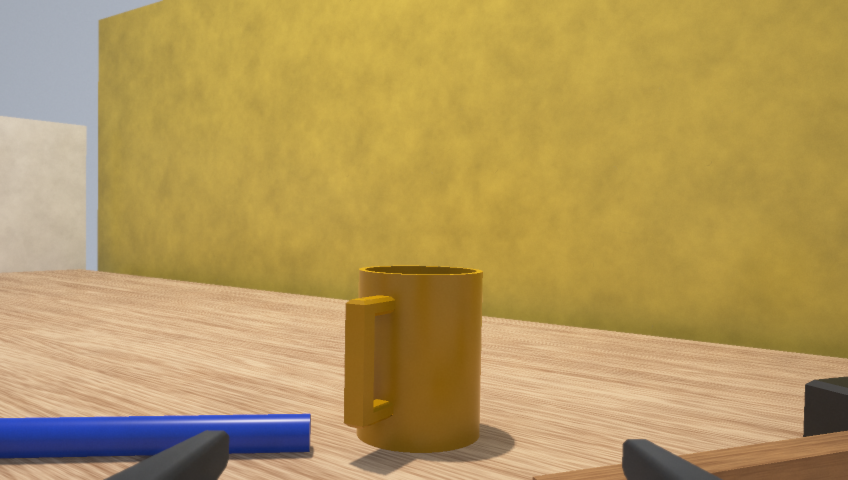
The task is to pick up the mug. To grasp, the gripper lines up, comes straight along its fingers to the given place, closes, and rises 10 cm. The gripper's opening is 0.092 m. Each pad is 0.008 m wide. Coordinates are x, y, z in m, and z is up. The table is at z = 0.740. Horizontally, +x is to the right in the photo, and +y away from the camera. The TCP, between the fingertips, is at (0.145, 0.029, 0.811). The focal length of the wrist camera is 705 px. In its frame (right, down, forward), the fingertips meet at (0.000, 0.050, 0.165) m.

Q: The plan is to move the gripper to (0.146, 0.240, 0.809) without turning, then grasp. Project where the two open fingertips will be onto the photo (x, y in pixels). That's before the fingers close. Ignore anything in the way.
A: (338, 323) and (511, 326)

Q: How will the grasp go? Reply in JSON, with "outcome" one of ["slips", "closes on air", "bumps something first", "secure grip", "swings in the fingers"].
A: {"outcome": "secure grip"}

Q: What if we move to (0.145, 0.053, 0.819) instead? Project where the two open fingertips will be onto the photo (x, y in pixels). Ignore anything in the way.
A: (254, 388) and (597, 395)

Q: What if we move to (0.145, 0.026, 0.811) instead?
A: (225, 448) and (625, 457)

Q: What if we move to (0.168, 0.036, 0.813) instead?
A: (329, 430) and (707, 438)
